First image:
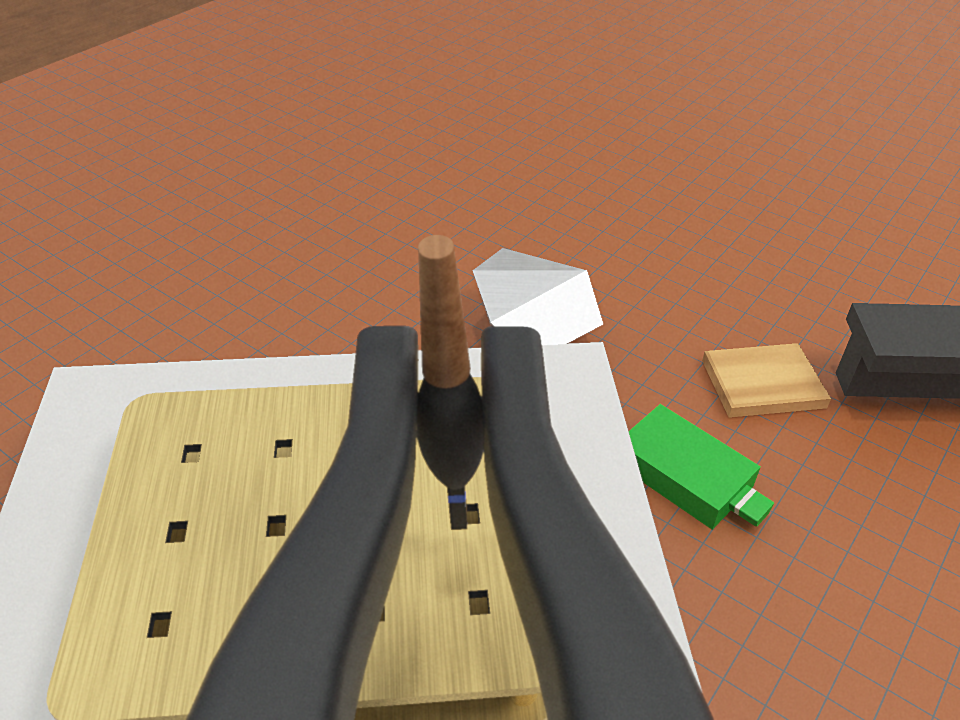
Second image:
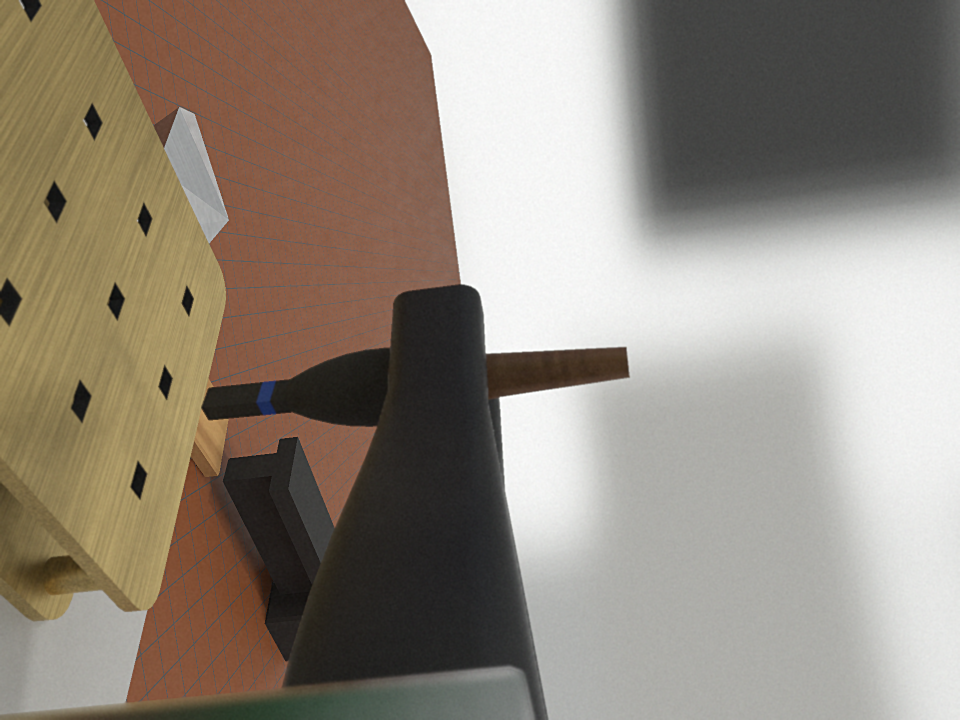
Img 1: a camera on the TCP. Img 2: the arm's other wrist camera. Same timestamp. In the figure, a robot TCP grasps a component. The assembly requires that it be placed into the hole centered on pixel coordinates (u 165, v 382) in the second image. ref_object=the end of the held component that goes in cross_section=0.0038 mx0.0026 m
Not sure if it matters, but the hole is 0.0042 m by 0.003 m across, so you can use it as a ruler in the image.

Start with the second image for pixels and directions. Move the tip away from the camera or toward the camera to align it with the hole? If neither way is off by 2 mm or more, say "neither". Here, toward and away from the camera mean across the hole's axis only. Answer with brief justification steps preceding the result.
The second image: tip at (208, 404), hole at (165, 382)
The first image: tip at (459, 519), hole at (470, 513)
Let g be the gap along the axis, d the offset away from the second image's camera, and s the offset downward in the second image
s ≈ 3.8 mm
In the second image it looks 5.1 mm out along the axis: 0.91 g + 0.41 d - 0.01 s = 5.1
In the first image it looks -1.7 mm across the axis (right is positive): 0.66 d + 0.75 s = -1.7
Solving: g = 8.8 mm, d = -6.9 mm
Final answer: Away

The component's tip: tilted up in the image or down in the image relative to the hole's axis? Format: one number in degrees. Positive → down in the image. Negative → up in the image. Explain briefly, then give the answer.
Tip at (208, 404)
50 mm back along its center line: (570, 367)
If it were straight, that would be at (570, 360)
The difference has a component of 6.7 px down in the image
At about 7.66 px/mm, that's 6.7 / 7.66 = 0.9 mm
Its tail end leans asin(0.9 / 50) = 1° that way, so its tip points up in the image
Final answer: -1

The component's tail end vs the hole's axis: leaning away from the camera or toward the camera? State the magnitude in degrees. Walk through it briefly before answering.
If it were straight, the component would be seen about 68° from end-on
It's seen about 63° from end-on
Its tail end leans 68 - 63 = 5° toward the camera, so its tip points away from the camera
Final answer: 5° toward
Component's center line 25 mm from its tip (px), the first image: (450, 423)
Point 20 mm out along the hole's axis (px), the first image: (471, 436)
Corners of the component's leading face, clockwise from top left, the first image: (450, 510), (467, 509), (467, 530), (450, 530)
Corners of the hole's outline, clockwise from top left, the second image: (164, 364), (172, 378), (166, 400), (158, 386)
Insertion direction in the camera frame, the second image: [-0.99, 0.12, 0.08]
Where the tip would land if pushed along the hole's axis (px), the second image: (147, 411)
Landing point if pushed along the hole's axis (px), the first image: (458, 551)
